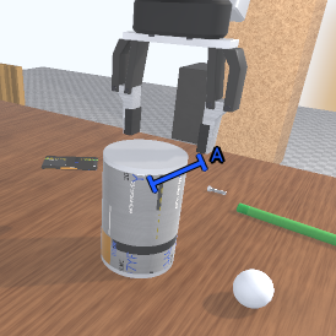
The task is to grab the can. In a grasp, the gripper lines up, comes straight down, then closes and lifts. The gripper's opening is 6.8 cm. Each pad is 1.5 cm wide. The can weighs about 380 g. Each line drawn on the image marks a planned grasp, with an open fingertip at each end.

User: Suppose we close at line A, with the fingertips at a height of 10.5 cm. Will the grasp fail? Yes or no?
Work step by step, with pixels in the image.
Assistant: Open fingertips: (152, 184) and (201, 162)
Way in: clear.
The fingers overlap it by 0.5 cm from their tips.
They meet a corner or a slope.
That's too steep for friction to hold.
Answer: Yes
